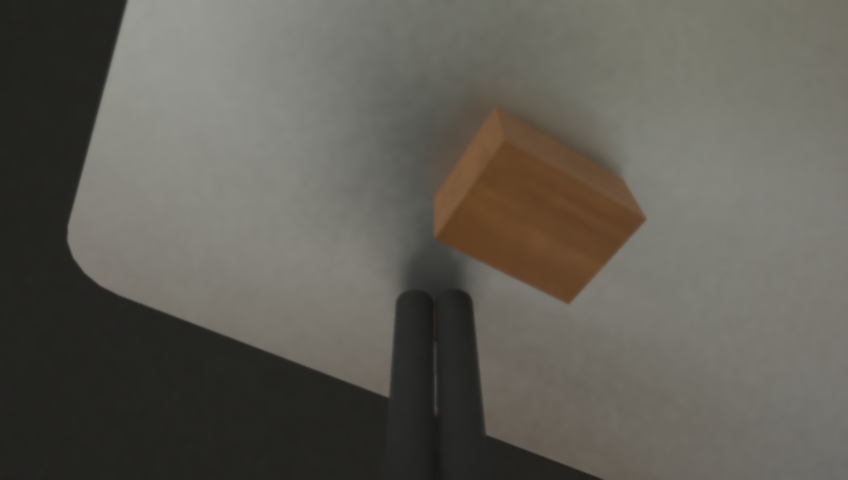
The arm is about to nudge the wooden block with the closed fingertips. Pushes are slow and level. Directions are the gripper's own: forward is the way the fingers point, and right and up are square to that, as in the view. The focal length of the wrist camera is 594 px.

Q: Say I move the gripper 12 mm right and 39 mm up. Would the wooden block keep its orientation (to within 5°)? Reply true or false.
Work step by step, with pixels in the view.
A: The push goes from (434, 319) to (498, 152).
In the view, it goes mostly up.
The center of mass is at (533, 208). Projected to the push's height, it's at (531, 203).
The push's line passes left of the center of mass.
Pushing up, left of the center of mass, turns it clockwise.
Answer: false

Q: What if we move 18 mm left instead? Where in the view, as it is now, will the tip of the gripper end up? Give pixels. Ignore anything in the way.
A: (350, 320)

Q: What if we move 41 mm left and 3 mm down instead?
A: (248, 332)

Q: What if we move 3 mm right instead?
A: (446, 319)

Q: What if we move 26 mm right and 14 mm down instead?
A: (548, 365)
